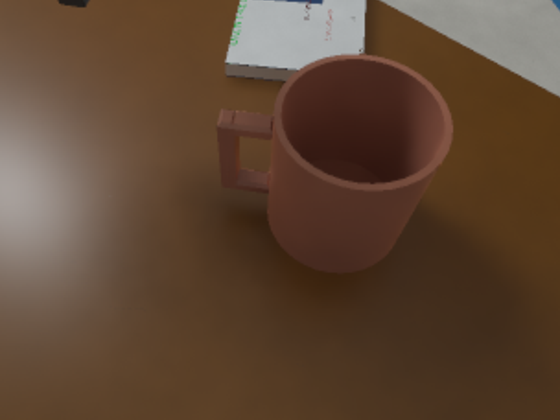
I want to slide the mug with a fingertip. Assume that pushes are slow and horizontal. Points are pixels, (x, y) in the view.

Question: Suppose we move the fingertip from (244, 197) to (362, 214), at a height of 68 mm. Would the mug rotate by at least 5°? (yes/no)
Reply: yes
